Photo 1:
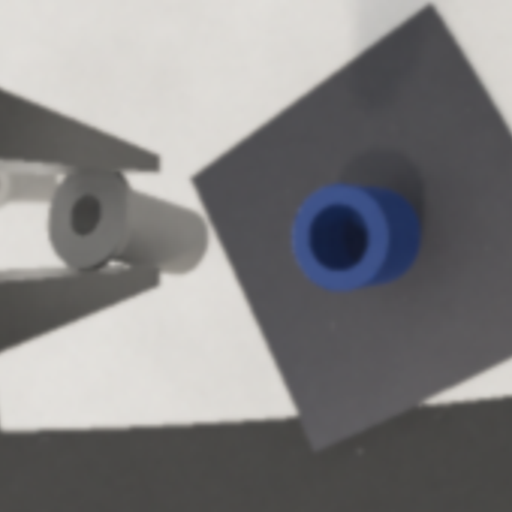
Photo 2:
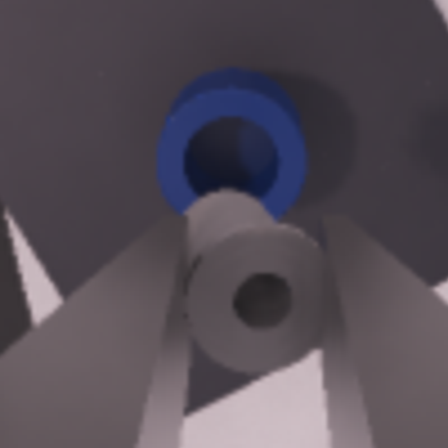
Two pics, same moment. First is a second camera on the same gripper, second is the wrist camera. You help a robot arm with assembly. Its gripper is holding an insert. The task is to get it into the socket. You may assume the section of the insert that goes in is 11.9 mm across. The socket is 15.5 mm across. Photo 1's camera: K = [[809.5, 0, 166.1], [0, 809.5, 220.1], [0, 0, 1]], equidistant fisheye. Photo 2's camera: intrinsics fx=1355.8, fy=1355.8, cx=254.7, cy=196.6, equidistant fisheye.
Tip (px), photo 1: [180, 241]
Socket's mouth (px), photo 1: [338, 237]
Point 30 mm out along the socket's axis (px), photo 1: [272, 240]
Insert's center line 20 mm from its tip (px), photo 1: [102, 219]
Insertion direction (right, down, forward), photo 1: [0.61, 0.00, 0.79]
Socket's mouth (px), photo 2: [231, 163]
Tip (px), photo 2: [225, 238]
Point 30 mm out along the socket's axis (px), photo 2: [227, 210]
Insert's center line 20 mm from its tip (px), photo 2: [256, 289]
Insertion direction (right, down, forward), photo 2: [0.00, -0.24, 0.97]
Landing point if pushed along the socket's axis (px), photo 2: [232, 143]
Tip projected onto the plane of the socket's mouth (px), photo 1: [325, 236]
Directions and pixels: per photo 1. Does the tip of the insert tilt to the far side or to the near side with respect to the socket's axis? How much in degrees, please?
Far side, 0.5°
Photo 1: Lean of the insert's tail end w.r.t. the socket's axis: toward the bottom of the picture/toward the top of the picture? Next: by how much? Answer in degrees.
Up, 10.6°
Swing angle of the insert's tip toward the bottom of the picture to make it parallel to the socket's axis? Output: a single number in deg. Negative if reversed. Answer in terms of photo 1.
-10.6
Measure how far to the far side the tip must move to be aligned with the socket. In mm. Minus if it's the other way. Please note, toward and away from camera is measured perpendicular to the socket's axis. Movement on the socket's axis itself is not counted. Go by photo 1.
-3.2
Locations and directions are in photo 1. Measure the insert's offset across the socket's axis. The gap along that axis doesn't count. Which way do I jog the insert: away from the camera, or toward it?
toward
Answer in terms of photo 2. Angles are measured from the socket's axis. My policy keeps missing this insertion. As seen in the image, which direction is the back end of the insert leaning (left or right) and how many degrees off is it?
Right, 10.6 degrees
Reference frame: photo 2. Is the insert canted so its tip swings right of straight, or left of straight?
Left
